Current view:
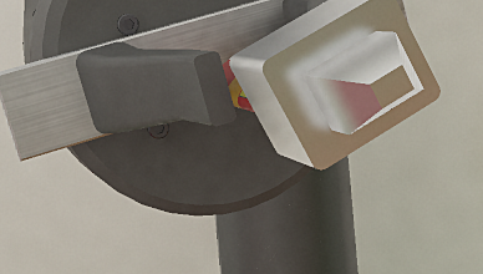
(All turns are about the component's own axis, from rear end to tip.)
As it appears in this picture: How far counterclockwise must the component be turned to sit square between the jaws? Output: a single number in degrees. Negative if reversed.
-14

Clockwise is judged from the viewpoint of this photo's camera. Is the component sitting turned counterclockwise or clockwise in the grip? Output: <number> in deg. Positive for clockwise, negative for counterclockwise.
-14
